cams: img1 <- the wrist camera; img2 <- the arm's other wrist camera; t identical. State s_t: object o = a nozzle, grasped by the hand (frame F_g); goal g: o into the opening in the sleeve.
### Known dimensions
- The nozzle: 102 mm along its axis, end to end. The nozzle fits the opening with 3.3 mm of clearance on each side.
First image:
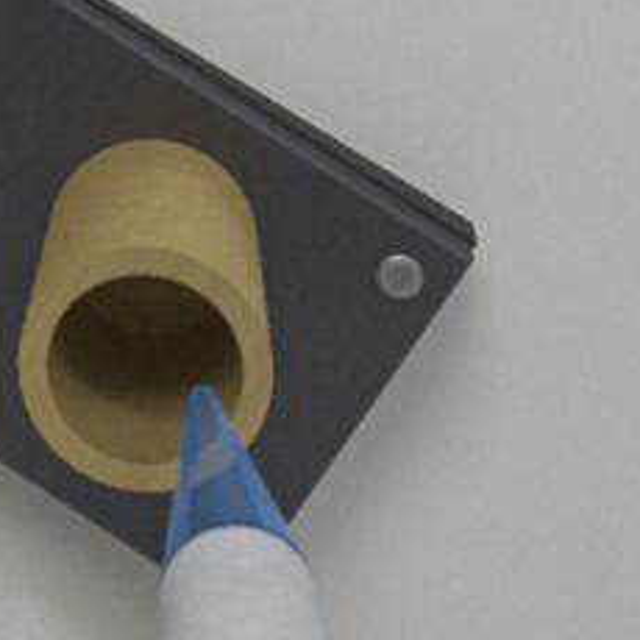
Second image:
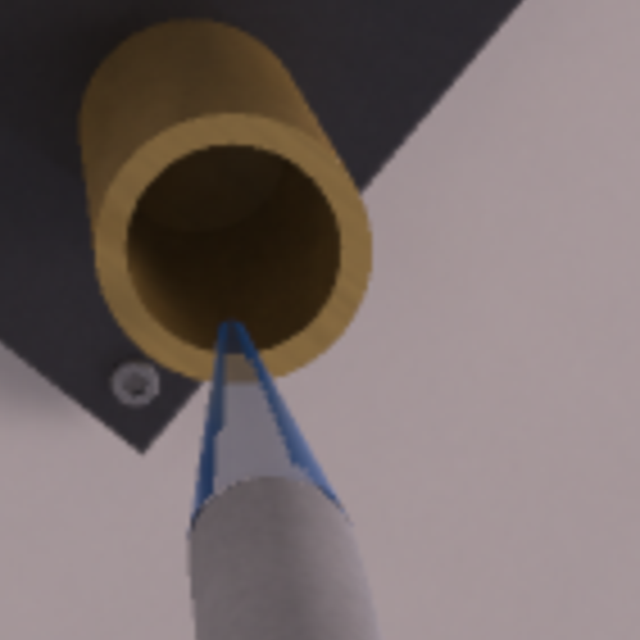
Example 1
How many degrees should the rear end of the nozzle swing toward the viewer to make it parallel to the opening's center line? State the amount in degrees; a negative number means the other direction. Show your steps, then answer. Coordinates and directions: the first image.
If it were straight, the nozzle would be seen about 20° from end-on
It's seen about 22° from end-on
Its rear end leans 22 - 20 = 2° away from the viewer, so its tip points toward the viewer
Answer: 2
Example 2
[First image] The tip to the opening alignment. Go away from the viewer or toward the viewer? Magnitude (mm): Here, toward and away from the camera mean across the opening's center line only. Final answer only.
0.0 mm
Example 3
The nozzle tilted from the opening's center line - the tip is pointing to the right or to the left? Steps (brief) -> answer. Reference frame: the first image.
Tip at (202, 396)
30 mm back along its center line: (233, 573)
If it were straight, that would be at (205, 561)
The difference has a component of 28.1 px to the right
At about 15.49 px/mm, that's 28.1 / 15.49 = 1.8 mm
Its rear end leans asin(1.8 / 30) = 3° that way, so its tip points to the left
Answer: Left
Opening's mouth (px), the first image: (144, 369)
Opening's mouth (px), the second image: (233, 249)
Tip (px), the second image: (231, 332)
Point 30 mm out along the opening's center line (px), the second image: (282, 391)
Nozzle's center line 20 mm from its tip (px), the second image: (253, 452)
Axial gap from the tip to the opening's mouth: 5.4 mm
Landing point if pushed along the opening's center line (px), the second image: (224, 309)
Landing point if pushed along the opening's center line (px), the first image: (201, 373)
